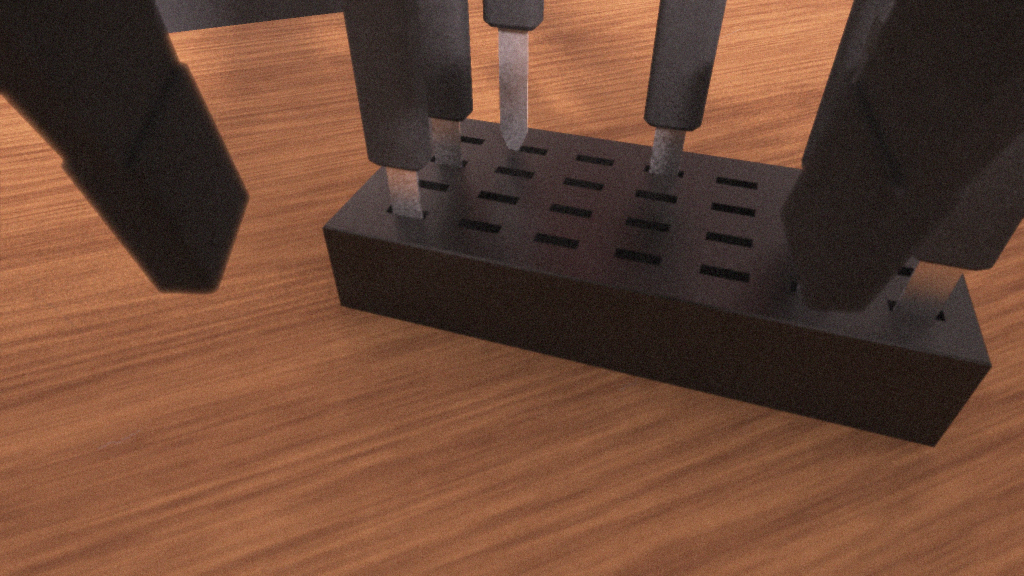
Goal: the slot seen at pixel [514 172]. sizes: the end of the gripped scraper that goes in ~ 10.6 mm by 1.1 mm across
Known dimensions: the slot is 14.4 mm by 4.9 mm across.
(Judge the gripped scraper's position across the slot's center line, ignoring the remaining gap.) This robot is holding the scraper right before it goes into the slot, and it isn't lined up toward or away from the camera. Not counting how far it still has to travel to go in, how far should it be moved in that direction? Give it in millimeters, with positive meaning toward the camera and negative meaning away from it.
+15.6 mm
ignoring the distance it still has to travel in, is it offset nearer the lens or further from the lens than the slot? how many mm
further from the lens, 15.6 mm
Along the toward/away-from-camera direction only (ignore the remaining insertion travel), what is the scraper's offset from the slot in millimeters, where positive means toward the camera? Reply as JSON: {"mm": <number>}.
{"mm": -15.6}
